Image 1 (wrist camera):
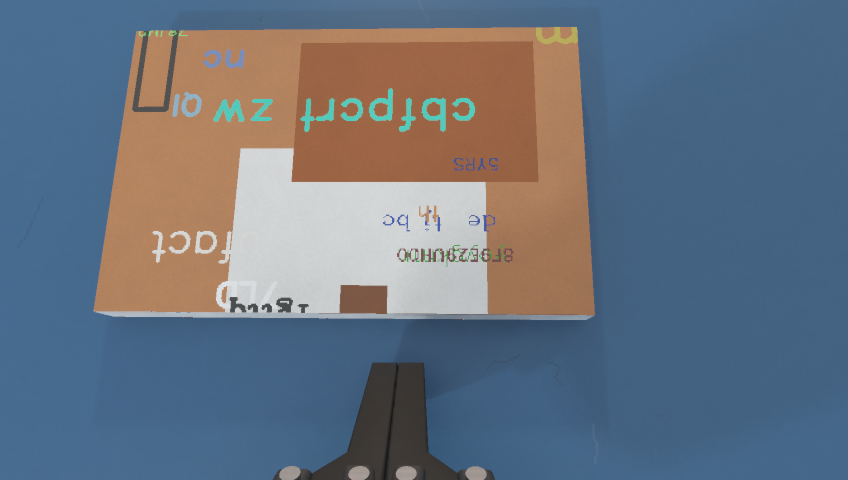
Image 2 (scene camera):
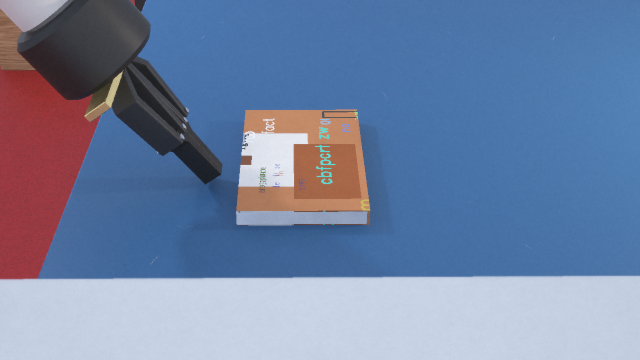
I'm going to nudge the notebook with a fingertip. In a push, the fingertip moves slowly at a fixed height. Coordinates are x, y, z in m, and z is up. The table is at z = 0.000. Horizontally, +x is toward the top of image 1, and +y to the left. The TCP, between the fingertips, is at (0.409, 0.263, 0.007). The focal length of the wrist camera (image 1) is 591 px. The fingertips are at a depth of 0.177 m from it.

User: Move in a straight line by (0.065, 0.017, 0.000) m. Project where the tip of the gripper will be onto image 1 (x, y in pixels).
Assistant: (349, 181)

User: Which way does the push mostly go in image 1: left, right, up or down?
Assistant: up

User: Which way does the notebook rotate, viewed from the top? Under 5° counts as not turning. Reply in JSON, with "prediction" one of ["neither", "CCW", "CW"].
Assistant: {"prediction": "neither"}

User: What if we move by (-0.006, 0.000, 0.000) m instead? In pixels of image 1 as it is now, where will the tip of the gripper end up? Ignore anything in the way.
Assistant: (398, 407)

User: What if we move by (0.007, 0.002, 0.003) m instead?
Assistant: (391, 359)
